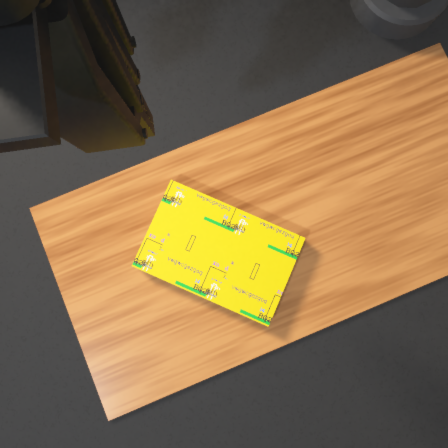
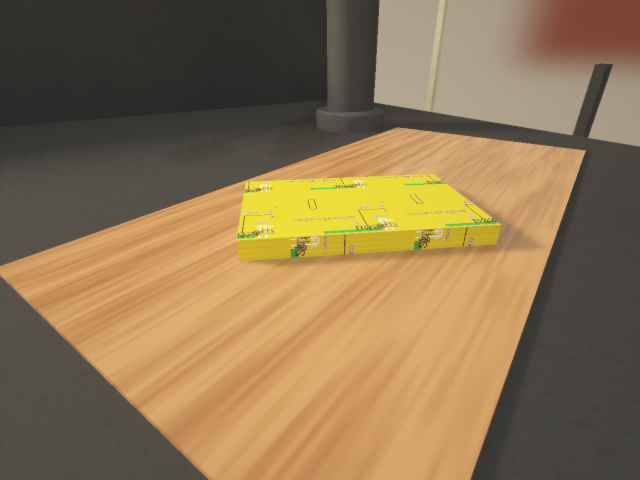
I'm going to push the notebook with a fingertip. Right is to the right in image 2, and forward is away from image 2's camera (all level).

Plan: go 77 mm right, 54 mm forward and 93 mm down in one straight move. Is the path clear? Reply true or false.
true
